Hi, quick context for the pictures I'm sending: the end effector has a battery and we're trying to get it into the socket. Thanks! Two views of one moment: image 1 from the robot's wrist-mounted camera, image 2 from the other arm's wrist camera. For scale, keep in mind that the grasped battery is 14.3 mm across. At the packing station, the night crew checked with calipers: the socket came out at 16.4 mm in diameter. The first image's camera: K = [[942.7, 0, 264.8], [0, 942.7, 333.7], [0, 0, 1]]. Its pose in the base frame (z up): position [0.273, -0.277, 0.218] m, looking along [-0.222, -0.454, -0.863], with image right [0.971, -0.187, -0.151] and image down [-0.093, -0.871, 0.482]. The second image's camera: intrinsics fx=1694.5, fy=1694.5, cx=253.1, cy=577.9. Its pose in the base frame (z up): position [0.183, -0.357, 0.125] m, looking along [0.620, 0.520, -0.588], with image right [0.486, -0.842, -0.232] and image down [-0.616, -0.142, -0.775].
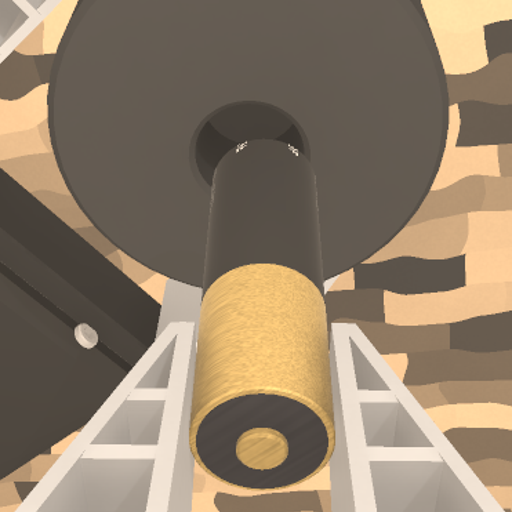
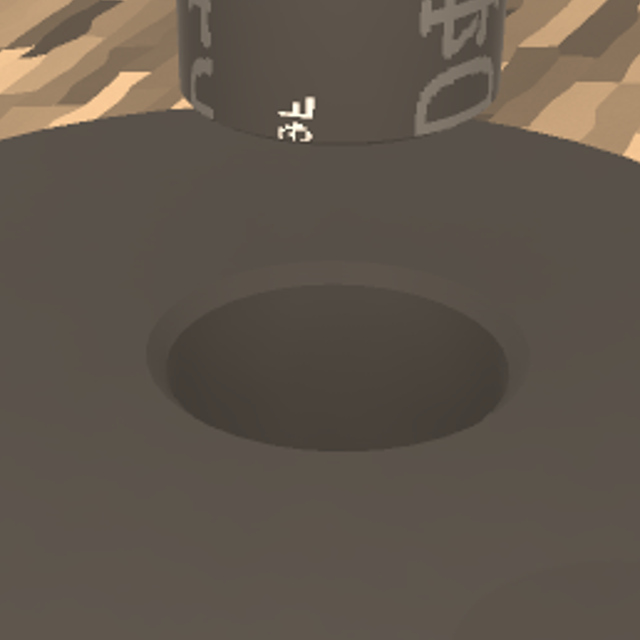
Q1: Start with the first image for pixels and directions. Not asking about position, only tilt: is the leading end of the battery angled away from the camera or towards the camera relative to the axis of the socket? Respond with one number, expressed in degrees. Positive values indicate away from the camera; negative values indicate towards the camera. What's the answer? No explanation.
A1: +0.1
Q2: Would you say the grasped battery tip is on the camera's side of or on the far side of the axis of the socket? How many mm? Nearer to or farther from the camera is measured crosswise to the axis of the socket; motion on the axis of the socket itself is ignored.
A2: Camera's side, 2.1 mm
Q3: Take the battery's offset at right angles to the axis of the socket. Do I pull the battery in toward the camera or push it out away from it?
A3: Push it out away from the camera, 2.1 mm.
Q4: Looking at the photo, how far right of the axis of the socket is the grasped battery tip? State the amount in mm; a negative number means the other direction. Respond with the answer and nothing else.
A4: +2.2
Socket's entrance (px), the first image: (249, 157)
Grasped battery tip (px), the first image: (264, 184)
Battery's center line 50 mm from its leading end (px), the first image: (262, 444)
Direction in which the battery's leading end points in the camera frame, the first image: [0.00, -0.63, 0.78]
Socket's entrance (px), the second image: (337, 347)
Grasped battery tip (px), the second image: (338, 87)
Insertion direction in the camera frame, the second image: [0.01, 0.80, 0.60]
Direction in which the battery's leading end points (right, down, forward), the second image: [0.01, 0.80, 0.60]
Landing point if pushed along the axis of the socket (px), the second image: (333, 317)
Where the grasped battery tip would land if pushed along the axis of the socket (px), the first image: (264, 145)
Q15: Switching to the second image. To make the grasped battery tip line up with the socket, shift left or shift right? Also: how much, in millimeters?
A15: Right, 0.2 mm
